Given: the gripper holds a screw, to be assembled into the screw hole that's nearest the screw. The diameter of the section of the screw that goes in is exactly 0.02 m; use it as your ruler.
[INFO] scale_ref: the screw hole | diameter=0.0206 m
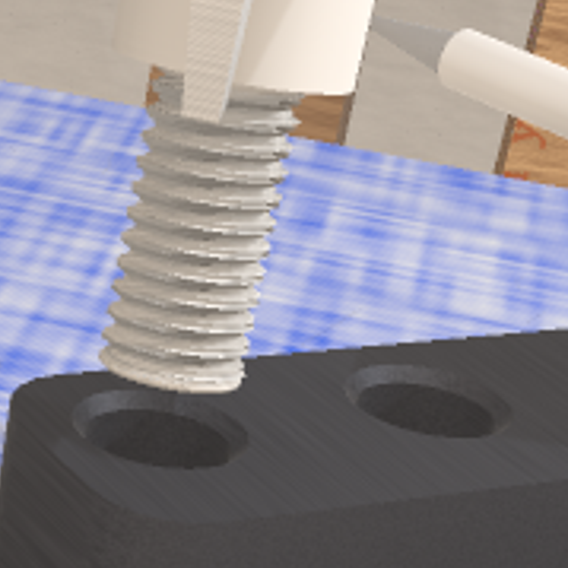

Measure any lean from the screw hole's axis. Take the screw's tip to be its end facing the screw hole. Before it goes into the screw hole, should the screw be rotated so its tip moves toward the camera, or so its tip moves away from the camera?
It should be rotated so its tip moves away from the camera.
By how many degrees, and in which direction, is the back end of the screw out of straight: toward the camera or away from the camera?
9.5°, away from the camera
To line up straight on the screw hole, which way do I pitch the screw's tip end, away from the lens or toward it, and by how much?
Away from the lens, 9.5°
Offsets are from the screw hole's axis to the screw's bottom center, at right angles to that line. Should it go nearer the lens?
No
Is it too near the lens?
Yes
